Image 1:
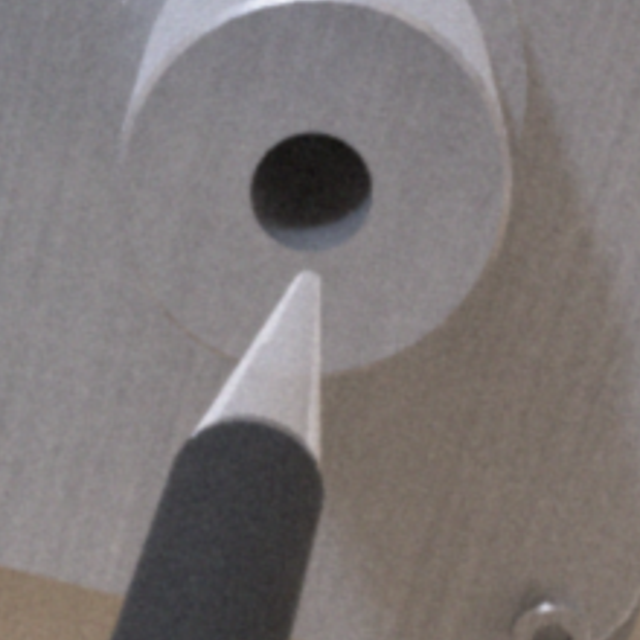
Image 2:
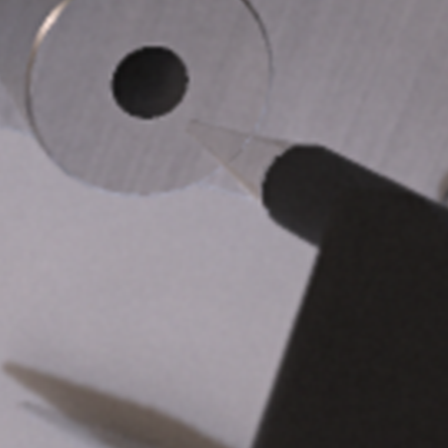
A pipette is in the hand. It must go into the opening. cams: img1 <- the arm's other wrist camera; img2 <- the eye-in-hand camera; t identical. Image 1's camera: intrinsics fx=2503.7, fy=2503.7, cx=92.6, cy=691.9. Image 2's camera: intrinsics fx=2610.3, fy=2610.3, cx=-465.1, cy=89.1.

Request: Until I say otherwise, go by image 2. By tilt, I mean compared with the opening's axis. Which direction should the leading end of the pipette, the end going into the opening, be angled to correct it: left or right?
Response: right
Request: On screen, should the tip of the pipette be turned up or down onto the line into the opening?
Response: up
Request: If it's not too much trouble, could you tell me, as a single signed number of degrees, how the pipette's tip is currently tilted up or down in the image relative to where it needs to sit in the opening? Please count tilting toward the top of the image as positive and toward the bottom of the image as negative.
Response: -7°
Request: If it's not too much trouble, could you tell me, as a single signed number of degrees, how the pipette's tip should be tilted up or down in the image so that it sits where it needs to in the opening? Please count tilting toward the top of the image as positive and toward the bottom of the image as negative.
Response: +7°
